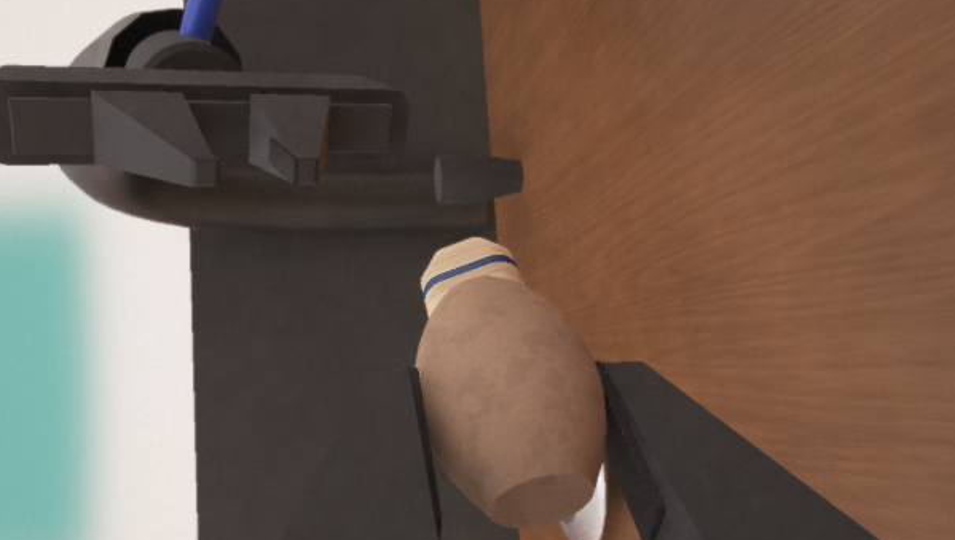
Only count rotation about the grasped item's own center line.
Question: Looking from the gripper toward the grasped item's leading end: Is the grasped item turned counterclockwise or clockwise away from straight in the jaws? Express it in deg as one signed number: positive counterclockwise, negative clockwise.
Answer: 21
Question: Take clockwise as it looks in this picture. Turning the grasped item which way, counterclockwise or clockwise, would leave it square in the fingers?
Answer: Clockwise
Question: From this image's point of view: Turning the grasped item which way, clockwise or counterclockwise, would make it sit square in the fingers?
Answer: Clockwise
